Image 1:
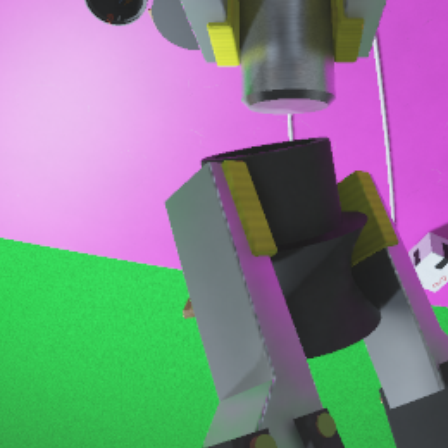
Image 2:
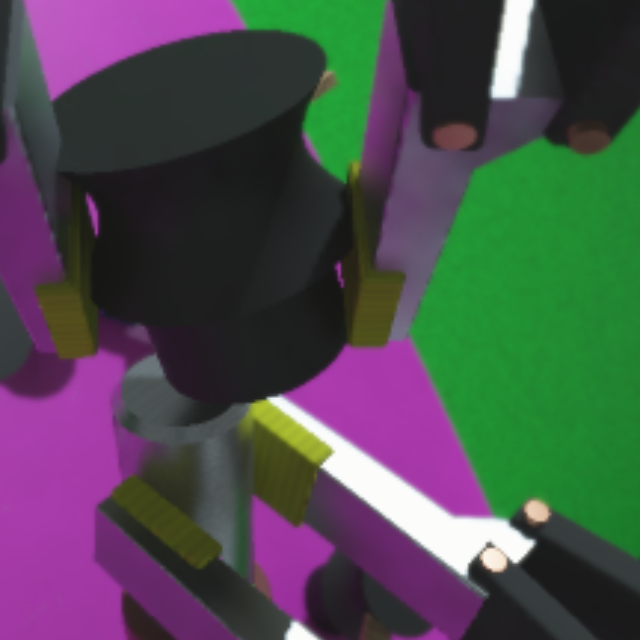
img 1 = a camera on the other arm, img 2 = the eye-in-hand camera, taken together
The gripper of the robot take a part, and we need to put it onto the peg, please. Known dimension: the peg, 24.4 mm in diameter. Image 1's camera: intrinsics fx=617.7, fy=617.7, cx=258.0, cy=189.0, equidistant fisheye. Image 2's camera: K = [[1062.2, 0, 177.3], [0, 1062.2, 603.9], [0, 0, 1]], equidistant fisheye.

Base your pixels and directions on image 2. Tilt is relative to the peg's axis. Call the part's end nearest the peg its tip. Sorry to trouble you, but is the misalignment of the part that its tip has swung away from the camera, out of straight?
No
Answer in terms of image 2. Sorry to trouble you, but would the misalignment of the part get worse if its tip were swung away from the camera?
No
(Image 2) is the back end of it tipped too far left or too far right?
left
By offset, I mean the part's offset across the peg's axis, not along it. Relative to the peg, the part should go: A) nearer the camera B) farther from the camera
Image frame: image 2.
B
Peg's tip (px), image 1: x=288, y=107
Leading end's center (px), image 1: x=264, y=148
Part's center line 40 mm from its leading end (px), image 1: x=292, y=309
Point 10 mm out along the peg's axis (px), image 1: x=289, y=145
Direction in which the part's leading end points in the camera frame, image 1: [-0.17, -0.98, -0.13]
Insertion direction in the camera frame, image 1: [-0.02, -1.00, 0.06]
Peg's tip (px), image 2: x=180, y=386
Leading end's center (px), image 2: x=255, y=341
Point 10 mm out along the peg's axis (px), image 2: x=177, y=340
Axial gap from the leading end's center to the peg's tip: 12 mm
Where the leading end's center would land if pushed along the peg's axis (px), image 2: x=255, y=398
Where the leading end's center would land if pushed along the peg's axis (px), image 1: x=263, y=98
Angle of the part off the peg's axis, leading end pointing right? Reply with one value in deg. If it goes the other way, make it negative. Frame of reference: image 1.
-8
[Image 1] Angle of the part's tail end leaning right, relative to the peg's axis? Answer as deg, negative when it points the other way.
8
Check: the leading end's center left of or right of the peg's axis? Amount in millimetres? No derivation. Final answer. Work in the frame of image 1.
Left, 6 mm
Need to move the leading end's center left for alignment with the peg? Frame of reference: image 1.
No
